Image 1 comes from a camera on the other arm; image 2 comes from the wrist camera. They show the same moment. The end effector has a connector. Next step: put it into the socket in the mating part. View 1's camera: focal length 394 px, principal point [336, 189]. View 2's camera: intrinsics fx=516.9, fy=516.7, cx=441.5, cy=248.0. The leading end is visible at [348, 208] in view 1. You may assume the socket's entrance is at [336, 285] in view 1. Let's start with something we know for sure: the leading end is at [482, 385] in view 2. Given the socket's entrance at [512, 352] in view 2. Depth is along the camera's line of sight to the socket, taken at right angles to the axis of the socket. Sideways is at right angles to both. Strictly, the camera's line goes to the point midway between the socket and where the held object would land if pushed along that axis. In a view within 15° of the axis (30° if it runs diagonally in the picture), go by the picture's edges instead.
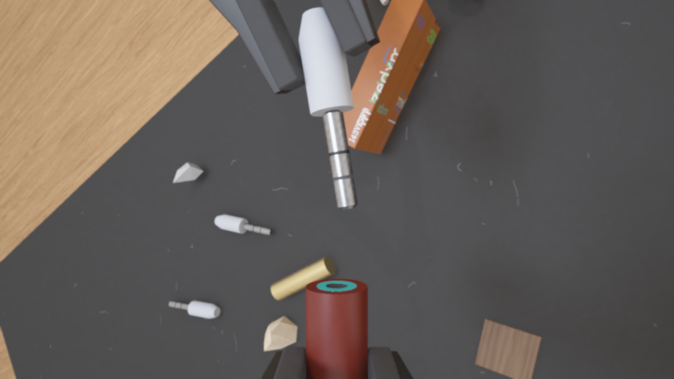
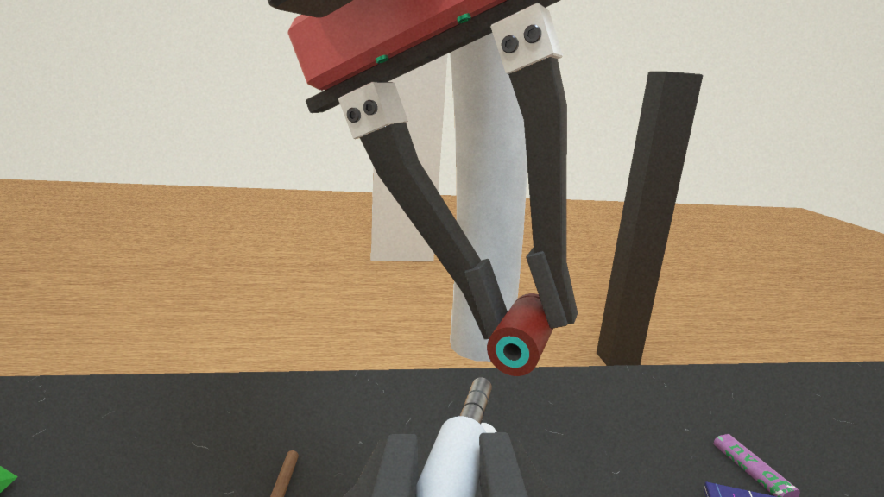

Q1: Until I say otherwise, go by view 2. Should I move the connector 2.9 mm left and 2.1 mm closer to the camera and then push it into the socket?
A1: Not yet. That move goes the wrong way. Tilt the connector's back end 6° left and 7° farther from the camera, pivoting on its leading end. Move the connector 2.9 mm right and 2.1 mm closer to the camera. Then push it straight in.
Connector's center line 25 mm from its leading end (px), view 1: [334, 127]
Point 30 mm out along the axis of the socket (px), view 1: [336, 188]
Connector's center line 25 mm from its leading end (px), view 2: [467, 428]
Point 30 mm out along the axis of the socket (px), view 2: [487, 395]
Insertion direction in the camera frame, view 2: [0.38, -0.27, 0.89]
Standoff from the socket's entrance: 23.8 mm
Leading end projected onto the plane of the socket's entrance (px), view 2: [502, 352]
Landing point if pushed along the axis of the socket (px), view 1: [348, 286]

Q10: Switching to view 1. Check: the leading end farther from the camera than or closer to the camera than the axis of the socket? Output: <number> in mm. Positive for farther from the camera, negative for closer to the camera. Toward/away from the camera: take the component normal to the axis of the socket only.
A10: -0.5
